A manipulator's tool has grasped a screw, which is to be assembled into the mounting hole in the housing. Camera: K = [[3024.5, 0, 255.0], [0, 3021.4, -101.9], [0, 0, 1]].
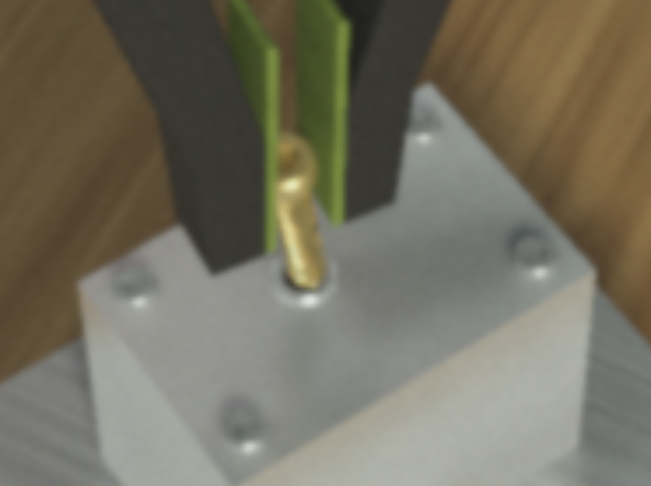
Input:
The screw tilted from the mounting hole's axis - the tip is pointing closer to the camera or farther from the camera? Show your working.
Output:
If it were straight, the screw would be seen about 33° from end-on
It's seen about 23° from end-on
Its back end leans 33 - 23 = 10° closer to the camera, so its tip points farther from the camera
=> Farther
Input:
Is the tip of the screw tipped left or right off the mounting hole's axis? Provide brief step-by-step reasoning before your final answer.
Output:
Tip at (308, 269)
30 mm back along its center line: (286, 175)
If it were straight, that would be at (303, 134)
The difference has a component of 18.9 px left
At about 8.23 px/mm, that's 18.9 / 8.23 = 2.3 mm
Its back end leans asin(2.3 / 30) = 4° that way, so its tip points right
=> Right
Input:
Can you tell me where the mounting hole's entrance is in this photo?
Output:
(302, 272)
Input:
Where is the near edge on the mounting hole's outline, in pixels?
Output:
(303, 292)
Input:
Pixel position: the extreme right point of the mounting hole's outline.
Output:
(325, 272)
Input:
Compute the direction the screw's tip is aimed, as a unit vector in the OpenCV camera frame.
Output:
[0.10, 0.49, 0.87]
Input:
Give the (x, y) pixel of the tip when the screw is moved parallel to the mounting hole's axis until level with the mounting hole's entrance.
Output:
(308, 276)
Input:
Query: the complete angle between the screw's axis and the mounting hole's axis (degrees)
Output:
12°
